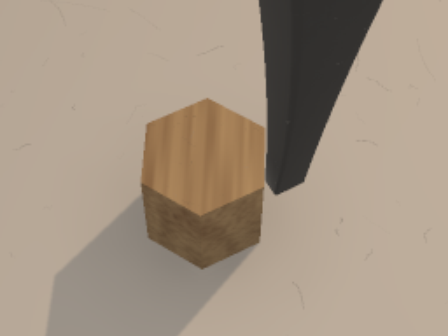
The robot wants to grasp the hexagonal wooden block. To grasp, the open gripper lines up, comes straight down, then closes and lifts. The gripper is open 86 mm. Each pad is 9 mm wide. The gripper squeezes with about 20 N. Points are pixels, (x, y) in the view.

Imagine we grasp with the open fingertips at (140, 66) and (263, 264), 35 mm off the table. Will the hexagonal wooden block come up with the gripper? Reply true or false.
true
